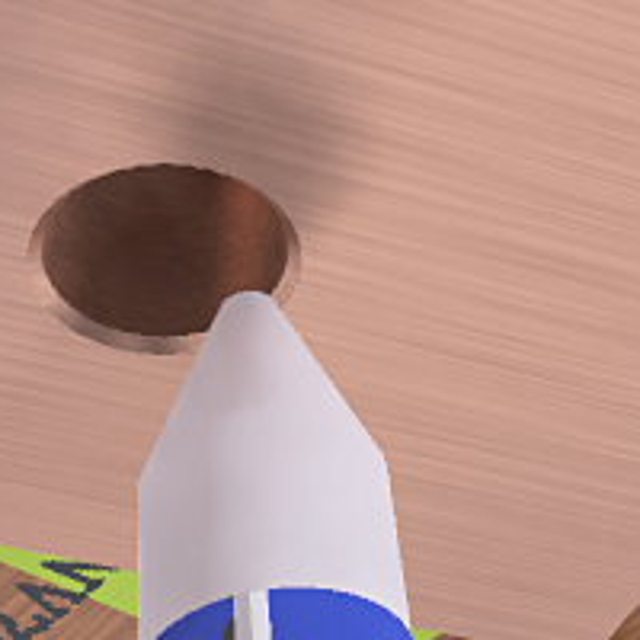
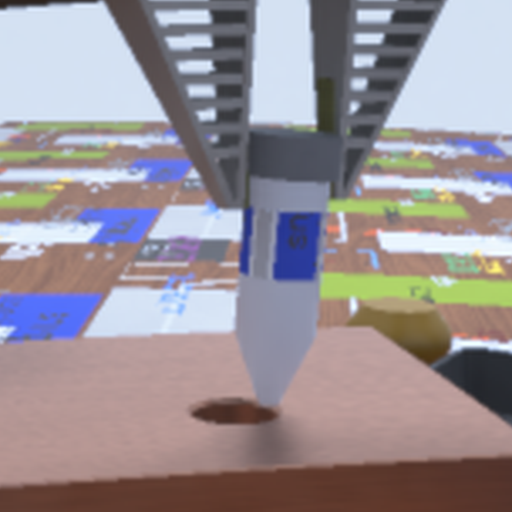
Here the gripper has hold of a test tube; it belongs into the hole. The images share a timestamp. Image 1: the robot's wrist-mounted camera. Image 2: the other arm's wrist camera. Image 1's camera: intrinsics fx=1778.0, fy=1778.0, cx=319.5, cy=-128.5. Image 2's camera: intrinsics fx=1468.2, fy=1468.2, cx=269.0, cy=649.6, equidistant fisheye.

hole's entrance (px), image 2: (234, 411)
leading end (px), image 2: (268, 403)
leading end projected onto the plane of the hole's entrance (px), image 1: (247, 294)
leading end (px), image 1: (248, 310)
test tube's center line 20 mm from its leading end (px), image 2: (278, 295)
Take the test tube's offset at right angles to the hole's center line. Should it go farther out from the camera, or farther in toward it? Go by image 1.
Farther in toward the camera, 2.9 mm.
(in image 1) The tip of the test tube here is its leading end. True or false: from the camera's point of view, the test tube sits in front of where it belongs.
False
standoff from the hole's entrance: 1.3 mm
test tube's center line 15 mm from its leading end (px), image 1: (265, 516)
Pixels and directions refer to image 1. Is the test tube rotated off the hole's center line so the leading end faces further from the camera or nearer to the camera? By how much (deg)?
1° nearer
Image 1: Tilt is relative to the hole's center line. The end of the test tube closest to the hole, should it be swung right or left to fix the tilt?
It should be swung right.
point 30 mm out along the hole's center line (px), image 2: (238, 247)
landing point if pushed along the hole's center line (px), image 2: (268, 410)
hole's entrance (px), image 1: (165, 263)
